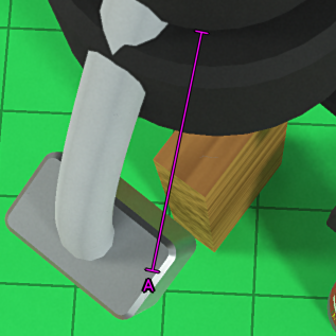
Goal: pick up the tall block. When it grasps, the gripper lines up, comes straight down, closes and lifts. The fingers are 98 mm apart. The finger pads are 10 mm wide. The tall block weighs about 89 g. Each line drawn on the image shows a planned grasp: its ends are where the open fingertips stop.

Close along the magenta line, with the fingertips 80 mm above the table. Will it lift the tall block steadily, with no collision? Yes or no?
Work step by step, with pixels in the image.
Open fingertips: (152, 270) and (201, 32)
Way in: clear.
The fingers overlap it by 46 mm from their tips.
They meet a corner or a slope.
That's too steep for friction to hold.
Answer: No
